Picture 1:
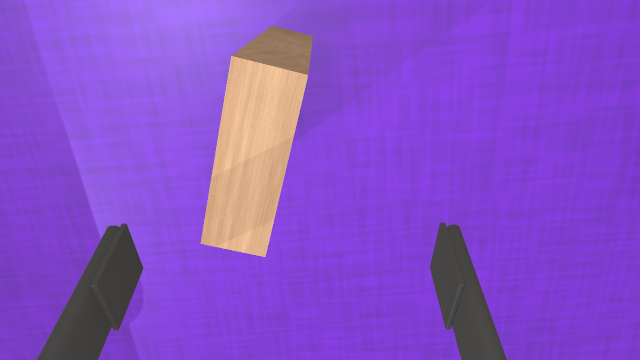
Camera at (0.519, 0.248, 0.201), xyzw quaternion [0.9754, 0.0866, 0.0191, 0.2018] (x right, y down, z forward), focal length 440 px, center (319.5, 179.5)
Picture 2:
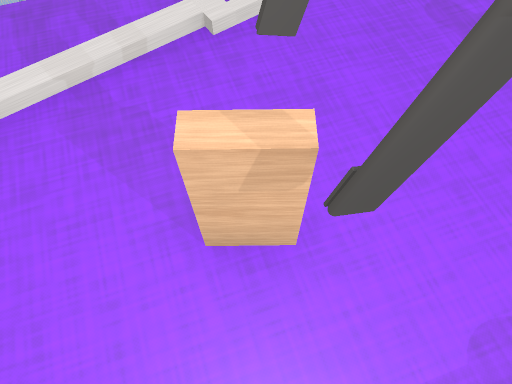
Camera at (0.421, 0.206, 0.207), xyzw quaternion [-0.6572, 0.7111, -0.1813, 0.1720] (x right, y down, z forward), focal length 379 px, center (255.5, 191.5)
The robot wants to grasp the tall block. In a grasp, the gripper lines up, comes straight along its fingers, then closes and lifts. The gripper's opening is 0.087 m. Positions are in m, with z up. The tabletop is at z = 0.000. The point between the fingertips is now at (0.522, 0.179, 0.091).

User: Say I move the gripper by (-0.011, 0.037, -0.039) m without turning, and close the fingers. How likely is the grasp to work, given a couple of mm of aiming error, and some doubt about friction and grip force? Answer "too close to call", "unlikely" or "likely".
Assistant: likely

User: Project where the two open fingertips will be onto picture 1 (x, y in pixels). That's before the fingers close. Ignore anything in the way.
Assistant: (148, 87) and (406, 86)

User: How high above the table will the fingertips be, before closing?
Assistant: 0.052 m
